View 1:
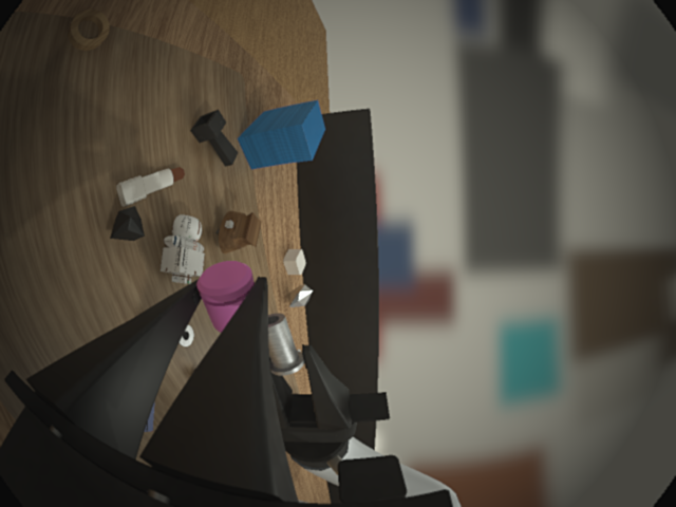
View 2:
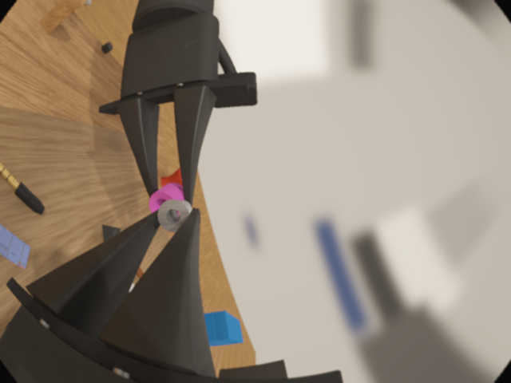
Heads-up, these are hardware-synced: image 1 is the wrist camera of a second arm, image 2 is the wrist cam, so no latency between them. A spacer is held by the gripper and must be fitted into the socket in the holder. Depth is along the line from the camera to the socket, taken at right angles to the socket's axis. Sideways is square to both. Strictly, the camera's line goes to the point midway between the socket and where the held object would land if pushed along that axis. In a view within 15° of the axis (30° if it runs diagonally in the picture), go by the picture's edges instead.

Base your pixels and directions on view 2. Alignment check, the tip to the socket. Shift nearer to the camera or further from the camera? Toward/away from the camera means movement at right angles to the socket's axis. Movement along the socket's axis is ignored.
further
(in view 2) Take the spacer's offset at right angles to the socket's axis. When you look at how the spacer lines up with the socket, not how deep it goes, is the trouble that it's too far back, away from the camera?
No
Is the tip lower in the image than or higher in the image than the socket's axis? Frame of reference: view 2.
lower
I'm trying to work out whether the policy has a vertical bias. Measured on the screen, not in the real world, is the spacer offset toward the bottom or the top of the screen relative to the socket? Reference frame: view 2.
Bottom
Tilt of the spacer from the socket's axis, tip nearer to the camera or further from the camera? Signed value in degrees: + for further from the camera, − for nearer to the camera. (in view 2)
18.9
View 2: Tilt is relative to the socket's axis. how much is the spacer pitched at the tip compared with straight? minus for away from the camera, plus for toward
-18.9°
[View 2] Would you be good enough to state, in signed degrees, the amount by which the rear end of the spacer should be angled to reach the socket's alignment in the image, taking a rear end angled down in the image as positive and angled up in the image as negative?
+5.0°
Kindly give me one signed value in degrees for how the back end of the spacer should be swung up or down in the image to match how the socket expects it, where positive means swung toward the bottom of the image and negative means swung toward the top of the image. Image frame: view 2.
+5.0°
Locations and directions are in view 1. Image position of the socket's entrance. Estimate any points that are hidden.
[236, 316]
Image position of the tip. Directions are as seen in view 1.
[271, 320]
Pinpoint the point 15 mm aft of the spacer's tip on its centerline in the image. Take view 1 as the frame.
[280, 346]
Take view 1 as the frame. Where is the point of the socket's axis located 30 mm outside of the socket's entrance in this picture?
[251, 355]
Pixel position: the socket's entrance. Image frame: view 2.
[162, 207]
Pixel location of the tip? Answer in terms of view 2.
[182, 210]
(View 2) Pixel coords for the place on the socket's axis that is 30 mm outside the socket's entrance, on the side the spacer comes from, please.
[142, 227]
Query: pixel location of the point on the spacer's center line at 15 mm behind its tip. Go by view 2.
[177, 213]
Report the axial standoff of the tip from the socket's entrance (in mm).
2.4
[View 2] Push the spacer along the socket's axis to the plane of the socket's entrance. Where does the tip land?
[183, 208]
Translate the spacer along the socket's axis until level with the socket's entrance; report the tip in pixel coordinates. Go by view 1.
[270, 316]
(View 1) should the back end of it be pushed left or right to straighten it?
left
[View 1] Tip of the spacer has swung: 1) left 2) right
1
